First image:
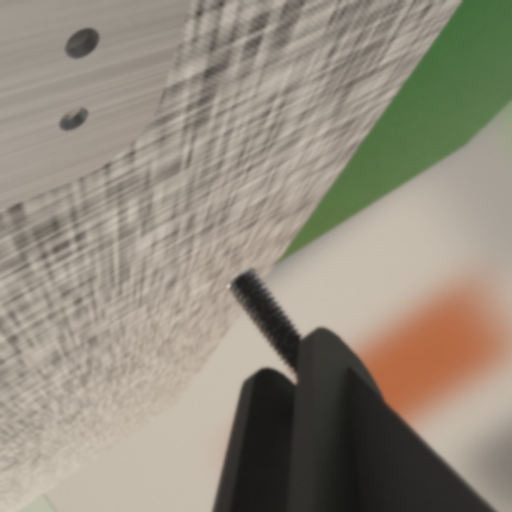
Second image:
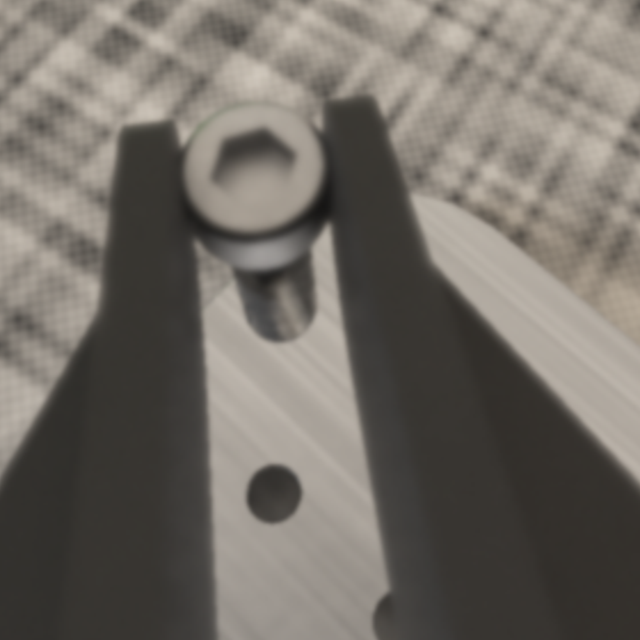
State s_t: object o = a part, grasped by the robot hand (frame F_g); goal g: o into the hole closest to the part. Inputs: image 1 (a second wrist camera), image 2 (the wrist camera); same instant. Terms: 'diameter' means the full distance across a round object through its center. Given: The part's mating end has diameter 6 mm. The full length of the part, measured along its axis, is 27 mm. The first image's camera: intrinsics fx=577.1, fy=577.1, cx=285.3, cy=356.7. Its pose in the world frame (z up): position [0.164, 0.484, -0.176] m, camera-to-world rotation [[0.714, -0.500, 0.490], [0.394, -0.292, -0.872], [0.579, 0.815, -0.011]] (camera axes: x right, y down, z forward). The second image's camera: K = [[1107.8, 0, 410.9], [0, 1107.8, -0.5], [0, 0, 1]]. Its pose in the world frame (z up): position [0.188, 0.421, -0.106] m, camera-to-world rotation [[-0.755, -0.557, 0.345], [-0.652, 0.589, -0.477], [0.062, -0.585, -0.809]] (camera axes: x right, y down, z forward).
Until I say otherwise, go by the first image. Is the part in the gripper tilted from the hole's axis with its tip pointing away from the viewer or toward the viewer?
away
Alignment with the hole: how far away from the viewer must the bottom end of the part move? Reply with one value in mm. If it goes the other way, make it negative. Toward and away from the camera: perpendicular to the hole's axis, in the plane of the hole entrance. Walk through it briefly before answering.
The first image: tip at (240, 277), hole at (82, 43)
The second image: tip at (281, 308), hole at (274, 493)
Let g be the gap along the axis, d the offset away from the first image's camera, and s the offset to the right in the first image
s ≈ -1.1 mm
In the first image it looks 40.1 mm out along the axis: 0.83 g + 0.55 d = 40.1
In the second image it looks 13.3 mm out along the axis: 0.21 g + 0.89 d + 0.4 s = 13.3
Solving: g = 45.1 mm, d = 4.8 mm
Answer: -4.8
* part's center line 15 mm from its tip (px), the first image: (292, 348)
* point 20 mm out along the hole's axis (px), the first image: (153, 143)
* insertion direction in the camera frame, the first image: [-0.58, -0.82, 0.01]
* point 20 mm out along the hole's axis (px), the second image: (266, 446)
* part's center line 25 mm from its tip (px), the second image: (257, 182)
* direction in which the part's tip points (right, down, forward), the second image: [-0.04, 0.54, 0.84]
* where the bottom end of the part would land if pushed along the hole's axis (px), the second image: (294, 451)
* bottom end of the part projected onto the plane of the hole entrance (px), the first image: (87, 62)
